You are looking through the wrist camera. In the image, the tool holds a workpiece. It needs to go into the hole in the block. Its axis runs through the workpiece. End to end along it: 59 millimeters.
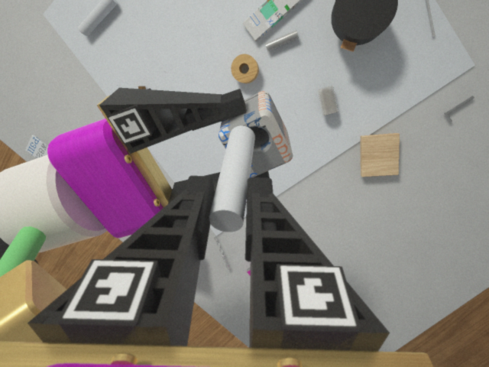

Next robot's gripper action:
Tilt the workpiece's tail end 4 degrees to the right and 8 degrees nearer to the camera, pivoting on its leading end. Shift the workpiece 0.7 cm to the right and 0.3 cm further from the camera. Then push it straight in.
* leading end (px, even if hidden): (242, 135)
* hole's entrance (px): (255, 140)
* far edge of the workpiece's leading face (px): (242, 144)
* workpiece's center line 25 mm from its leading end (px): (236, 165)
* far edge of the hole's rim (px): (255, 152)
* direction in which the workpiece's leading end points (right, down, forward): [0.09, -0.68, 0.73]
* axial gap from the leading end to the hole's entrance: 0.1 cm
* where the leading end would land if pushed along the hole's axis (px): (242, 134)
